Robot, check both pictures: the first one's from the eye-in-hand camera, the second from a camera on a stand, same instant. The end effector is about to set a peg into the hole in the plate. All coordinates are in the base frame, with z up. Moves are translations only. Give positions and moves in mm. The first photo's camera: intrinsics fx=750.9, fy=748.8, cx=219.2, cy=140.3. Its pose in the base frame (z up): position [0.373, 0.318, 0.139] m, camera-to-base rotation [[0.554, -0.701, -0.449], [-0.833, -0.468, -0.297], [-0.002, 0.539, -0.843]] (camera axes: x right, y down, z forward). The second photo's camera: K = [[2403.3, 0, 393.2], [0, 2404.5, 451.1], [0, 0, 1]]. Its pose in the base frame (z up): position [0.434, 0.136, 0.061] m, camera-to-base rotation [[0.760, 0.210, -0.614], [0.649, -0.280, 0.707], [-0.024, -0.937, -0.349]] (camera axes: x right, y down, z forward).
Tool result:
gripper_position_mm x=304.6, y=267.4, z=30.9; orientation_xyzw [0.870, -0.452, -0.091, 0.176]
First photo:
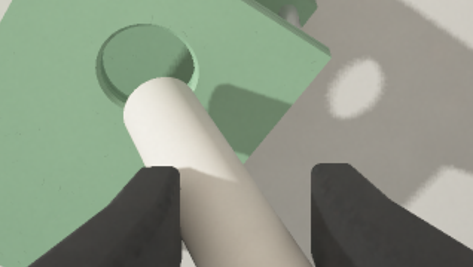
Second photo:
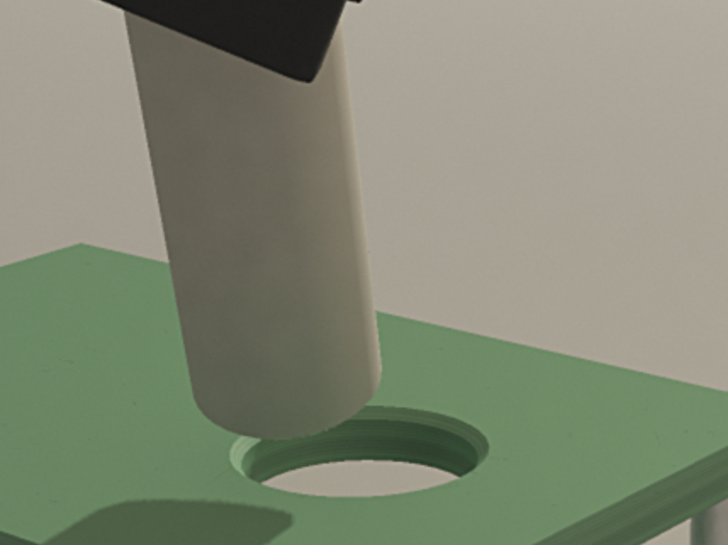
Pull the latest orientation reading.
[0.870, -0.452, -0.091, 0.176]
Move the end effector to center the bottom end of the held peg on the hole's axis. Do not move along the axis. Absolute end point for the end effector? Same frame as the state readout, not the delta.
x=307.8, y=273.1, z=30.9
